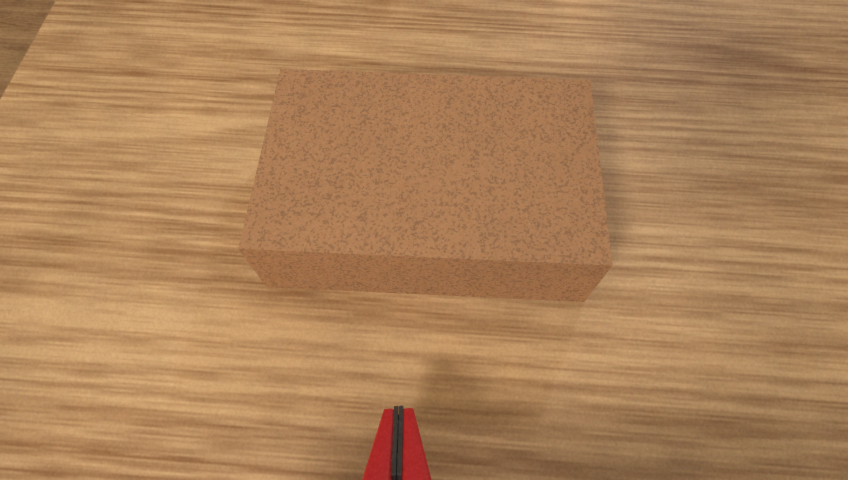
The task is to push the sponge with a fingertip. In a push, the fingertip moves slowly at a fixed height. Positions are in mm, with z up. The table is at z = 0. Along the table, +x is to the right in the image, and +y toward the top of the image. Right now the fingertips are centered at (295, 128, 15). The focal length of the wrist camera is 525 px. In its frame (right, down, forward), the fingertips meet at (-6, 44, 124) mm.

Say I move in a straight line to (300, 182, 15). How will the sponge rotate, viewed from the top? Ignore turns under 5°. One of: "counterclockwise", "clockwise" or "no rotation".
no rotation

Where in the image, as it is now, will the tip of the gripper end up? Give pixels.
(422, 226)

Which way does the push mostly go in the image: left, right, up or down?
up

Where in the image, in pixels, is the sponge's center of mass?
(429, 183)

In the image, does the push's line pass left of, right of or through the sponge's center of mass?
Through it
